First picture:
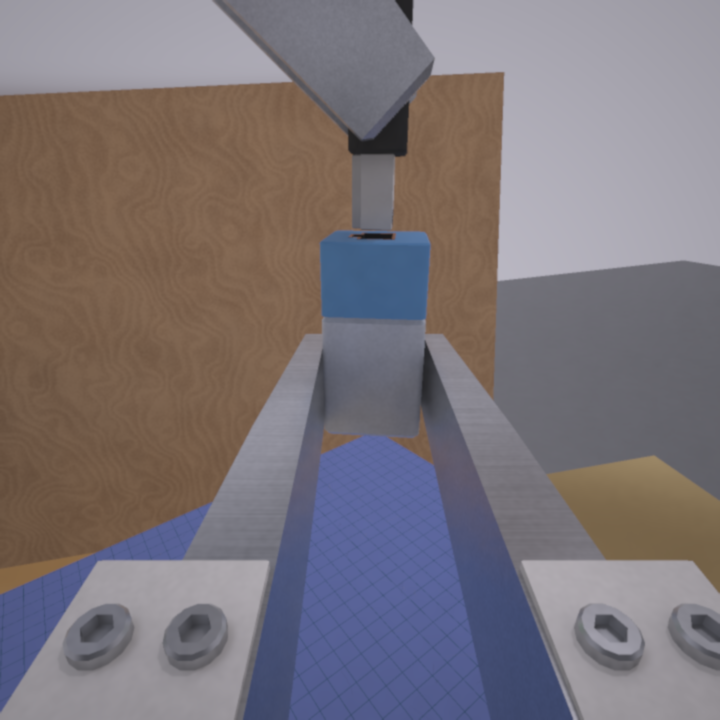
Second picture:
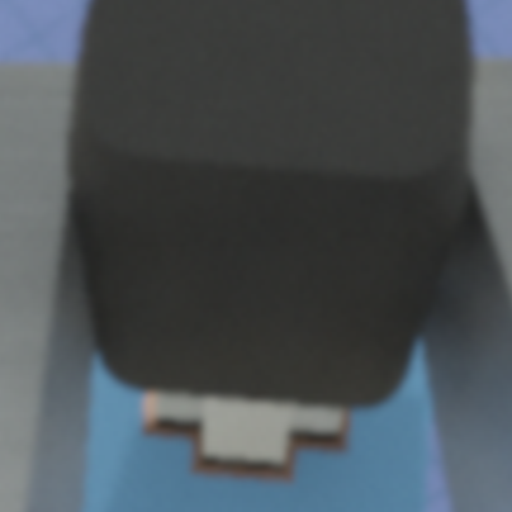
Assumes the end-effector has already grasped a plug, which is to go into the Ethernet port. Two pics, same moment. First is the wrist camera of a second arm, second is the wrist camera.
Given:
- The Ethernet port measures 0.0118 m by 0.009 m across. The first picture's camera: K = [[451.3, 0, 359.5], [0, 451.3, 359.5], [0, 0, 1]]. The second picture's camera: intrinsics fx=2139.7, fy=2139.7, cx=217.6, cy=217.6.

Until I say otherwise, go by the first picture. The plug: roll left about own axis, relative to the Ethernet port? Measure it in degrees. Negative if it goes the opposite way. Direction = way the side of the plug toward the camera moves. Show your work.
Across its tip, its midline runs from (358, 227) to (397, 228)
Matched to the Ethernet port, that would run from (358, 227) to (397, 228)
So it's rolled about 0°
Final answer: 0
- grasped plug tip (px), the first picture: (377, 227)
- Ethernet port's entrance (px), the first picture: (377, 236)
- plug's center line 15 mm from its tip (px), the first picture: (379, 154)
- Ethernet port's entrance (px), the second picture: (250, 382)
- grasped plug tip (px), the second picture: (250, 375)
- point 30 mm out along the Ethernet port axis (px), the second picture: (262, 226)
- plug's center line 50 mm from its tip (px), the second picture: (276, 49)
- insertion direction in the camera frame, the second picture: [-0.01, 0.34, 0.94]
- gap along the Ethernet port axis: 1.8 mm
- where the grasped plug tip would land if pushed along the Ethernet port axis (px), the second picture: (250, 382)
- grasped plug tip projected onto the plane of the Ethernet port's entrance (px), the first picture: (377, 236)
